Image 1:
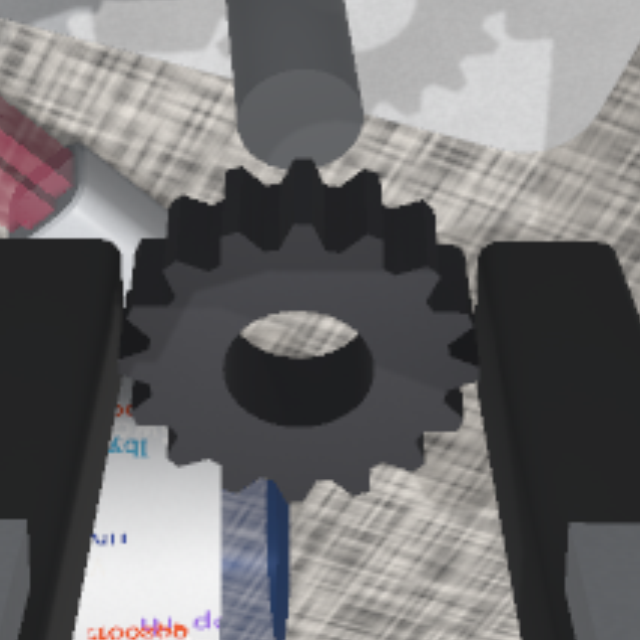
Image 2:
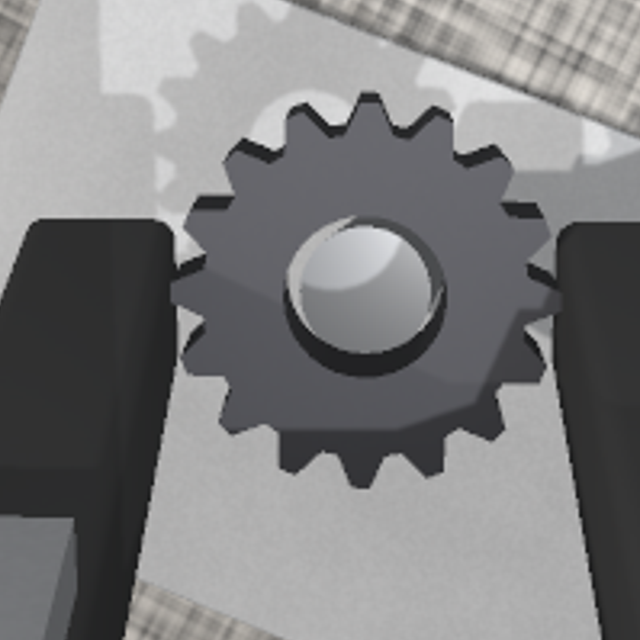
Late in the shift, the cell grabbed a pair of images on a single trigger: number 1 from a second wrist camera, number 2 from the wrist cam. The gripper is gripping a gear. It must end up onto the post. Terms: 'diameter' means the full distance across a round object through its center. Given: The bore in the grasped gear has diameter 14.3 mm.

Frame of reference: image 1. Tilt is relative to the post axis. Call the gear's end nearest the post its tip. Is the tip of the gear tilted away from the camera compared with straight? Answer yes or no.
yes
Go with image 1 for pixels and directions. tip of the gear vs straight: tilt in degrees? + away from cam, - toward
+5°
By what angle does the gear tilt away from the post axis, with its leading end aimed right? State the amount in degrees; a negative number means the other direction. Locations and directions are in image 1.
+4
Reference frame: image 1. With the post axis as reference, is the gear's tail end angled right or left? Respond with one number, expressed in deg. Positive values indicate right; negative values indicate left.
-4
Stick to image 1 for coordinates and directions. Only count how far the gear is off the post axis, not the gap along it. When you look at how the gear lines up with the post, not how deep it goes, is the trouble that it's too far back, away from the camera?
Yes
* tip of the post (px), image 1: (300, 121)
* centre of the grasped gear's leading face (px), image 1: (299, 301)
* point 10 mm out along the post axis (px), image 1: (308, 180)
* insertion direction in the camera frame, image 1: [-0.08, -0.63, 0.77]
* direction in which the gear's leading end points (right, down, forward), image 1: [0.01, -0.57, 0.82]
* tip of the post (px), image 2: (365, 292)
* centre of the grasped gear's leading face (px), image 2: (365, 276)
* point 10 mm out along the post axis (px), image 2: (356, 302)
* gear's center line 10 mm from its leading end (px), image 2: (365, 296)
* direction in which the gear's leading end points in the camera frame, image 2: [0.01, -0.12, 0.99]
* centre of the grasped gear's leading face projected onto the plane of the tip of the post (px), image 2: (385, 255)
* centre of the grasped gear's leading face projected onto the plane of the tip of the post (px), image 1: (281, 150)
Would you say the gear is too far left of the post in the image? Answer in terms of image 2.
No
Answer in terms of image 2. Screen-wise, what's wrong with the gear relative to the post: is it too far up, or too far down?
It's too far up on the screen.
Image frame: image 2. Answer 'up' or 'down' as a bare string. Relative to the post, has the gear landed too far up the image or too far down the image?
up
